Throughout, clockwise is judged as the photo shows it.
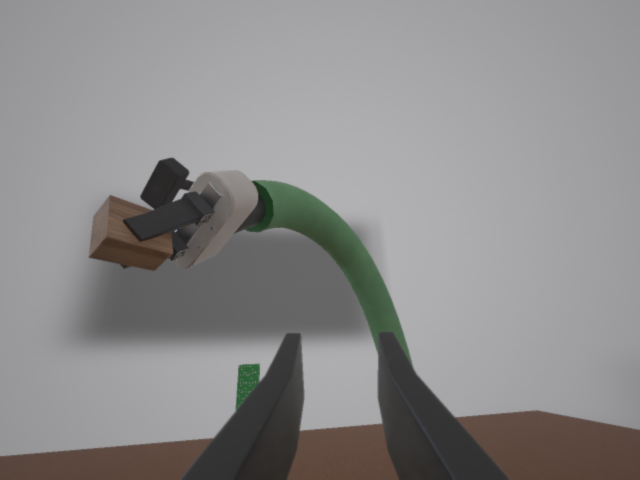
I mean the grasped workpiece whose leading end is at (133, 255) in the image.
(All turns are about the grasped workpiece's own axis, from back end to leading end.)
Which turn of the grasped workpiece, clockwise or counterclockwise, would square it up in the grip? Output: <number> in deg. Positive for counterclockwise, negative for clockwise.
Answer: +8
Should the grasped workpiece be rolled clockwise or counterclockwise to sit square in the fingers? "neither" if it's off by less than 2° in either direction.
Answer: Counterclockwise
